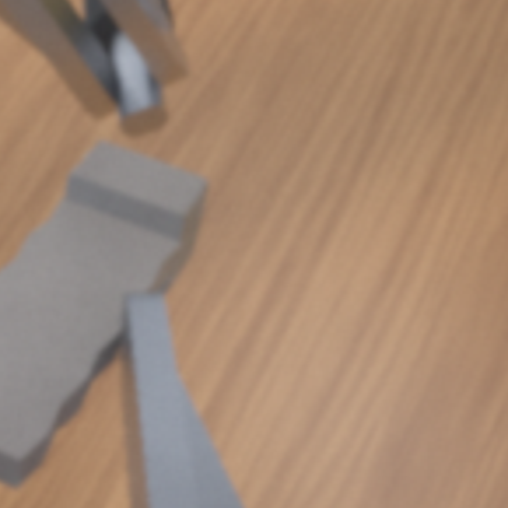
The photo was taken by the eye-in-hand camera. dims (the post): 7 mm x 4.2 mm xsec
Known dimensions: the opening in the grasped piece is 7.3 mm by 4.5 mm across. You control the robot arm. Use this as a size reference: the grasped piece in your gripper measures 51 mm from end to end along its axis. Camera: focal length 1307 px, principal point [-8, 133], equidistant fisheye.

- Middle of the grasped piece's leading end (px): [146, 198]
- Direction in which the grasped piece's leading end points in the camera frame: [0.47, -0.45, 0.76]
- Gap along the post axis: 15.5 mm
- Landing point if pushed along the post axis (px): [137, 134]
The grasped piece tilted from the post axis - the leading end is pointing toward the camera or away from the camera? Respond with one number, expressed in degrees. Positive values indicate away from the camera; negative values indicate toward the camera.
+6
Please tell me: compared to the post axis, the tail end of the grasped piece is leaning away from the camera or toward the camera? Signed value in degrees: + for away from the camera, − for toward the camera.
-6
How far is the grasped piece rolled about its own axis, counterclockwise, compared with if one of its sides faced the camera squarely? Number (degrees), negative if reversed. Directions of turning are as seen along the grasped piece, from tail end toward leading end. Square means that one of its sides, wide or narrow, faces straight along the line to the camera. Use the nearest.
+21
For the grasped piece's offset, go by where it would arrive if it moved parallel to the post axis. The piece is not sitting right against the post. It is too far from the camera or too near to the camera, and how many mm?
Too far from the camera, by 1.9 mm.
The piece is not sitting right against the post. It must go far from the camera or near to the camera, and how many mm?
Near to the camera, by 1.9 mm.
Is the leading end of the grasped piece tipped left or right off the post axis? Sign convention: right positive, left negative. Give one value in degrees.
+26
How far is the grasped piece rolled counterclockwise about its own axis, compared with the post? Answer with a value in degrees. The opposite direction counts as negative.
-32
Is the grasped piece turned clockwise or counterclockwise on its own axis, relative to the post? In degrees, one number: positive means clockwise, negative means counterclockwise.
+32
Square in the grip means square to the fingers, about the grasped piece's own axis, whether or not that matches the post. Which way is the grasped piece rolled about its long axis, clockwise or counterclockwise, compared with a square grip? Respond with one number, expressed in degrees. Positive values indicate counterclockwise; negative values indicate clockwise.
-6
